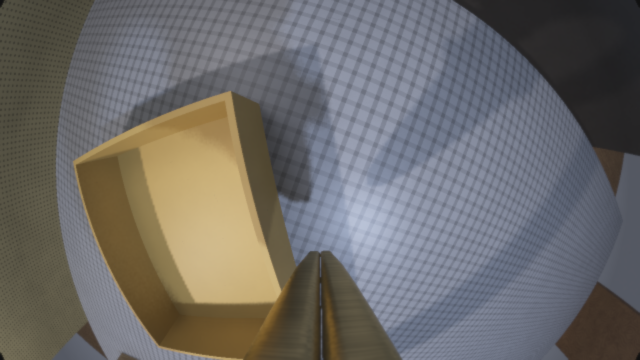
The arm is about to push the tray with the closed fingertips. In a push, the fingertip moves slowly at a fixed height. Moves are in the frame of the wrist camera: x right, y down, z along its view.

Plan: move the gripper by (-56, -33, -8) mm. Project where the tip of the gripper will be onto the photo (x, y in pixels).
(219, 201)

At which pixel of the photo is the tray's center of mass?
(191, 249)

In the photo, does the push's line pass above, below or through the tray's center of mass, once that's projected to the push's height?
Above it

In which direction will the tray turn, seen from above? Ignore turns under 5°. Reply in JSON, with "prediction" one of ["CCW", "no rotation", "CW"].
{"prediction": "CCW"}
